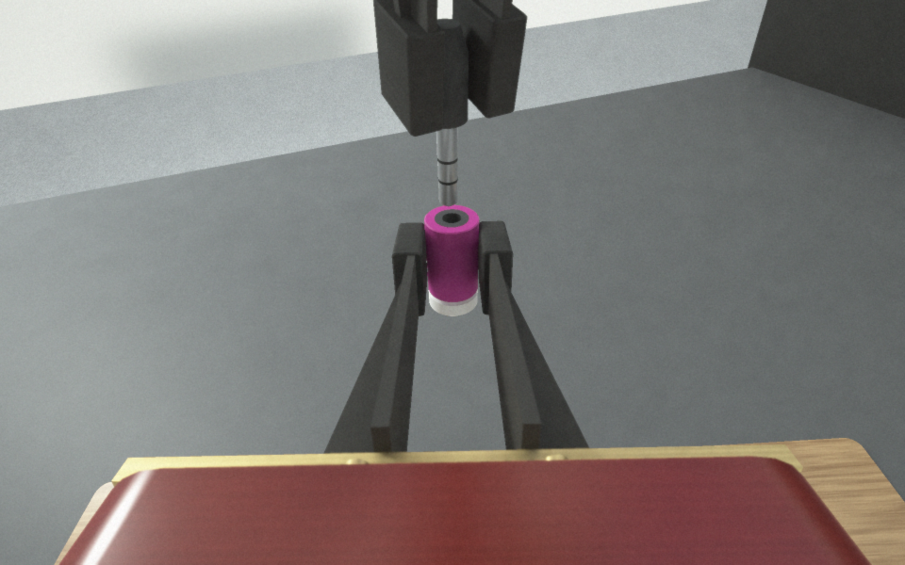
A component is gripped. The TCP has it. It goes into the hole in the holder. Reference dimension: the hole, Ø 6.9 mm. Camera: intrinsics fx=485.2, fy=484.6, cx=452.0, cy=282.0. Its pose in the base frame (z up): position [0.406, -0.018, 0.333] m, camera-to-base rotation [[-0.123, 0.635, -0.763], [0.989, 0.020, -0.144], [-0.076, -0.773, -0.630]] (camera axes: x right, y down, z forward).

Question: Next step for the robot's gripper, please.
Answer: Tilt the component's back end 7° to the far side, pivoting on its tip. Move the component 0.9 mm right and 3.8 mm to the far side. Then guide it straight in.

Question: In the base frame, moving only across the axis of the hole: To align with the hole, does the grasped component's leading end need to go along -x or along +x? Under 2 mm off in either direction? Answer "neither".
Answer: -x

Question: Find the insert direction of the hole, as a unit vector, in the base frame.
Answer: [0.02, -0.06, -1.00]

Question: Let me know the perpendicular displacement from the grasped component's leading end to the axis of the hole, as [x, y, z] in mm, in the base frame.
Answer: [-3.9, 0.4, -0.1]
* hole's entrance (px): x=451, y=218
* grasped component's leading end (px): x=448, y=202
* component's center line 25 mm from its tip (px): x=446, y=134
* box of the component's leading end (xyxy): [442, 198, 455, 206]
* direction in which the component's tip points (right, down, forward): [0.02, 0.70, 0.71]
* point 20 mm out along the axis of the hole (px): x=450, y=165
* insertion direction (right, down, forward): [0.02, 0.78, 0.63]
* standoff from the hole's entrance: 8.4 mm
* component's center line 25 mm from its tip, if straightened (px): x=446, y=129
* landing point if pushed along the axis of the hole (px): x=449, y=223
